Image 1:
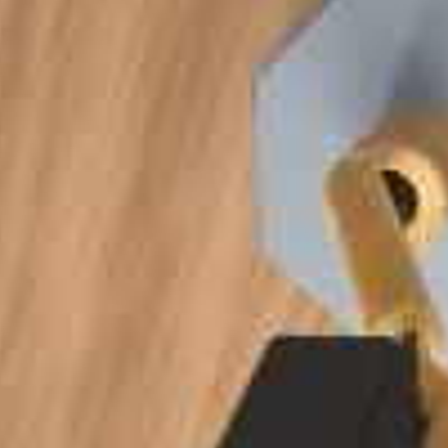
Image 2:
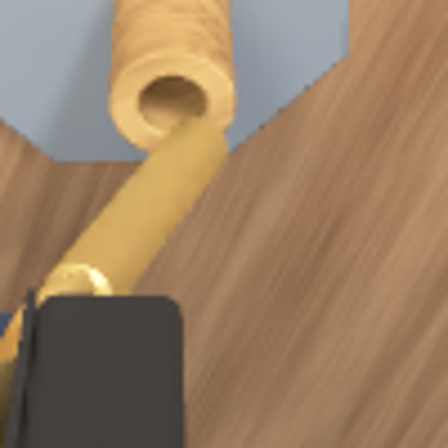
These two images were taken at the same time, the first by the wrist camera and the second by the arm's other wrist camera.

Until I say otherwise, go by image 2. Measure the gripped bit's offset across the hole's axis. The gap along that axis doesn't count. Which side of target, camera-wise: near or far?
Far.
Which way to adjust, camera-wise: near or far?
Near.
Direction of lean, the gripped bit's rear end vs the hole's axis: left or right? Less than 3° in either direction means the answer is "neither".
Left
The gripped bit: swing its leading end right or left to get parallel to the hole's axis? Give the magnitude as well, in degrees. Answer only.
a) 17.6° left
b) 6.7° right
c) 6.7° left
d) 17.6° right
a
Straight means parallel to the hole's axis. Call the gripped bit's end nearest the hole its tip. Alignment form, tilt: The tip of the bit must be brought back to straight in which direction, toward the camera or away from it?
The tip must be brought back 11.9° toward the camera.
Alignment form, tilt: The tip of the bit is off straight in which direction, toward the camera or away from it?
The tip is off straight by 11.9° away from the camera.
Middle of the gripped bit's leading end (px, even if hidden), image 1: [353, 185]
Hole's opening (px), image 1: [385, 201]
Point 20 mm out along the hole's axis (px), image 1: [350, 243]
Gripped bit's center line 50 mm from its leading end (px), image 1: [431, 408]
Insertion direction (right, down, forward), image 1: [0.09, -0.17, 0.98]
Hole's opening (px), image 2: [172, 106]
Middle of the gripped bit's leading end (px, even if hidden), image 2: [199, 143]
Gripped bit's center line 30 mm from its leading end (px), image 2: [105, 263]
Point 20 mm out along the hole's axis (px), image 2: [173, 217]
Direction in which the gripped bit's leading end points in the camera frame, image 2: [0.39, -0.34, 0.86]
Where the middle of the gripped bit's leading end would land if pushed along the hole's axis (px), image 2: [198, 126]
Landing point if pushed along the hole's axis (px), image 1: [359, 179]
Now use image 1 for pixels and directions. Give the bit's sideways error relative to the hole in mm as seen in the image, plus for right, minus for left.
-3 mm
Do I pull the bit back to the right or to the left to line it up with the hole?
right
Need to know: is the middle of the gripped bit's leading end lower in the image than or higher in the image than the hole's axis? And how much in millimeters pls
Higher, 3 mm
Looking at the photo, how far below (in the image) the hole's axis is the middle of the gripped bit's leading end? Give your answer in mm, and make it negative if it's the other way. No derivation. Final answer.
-3
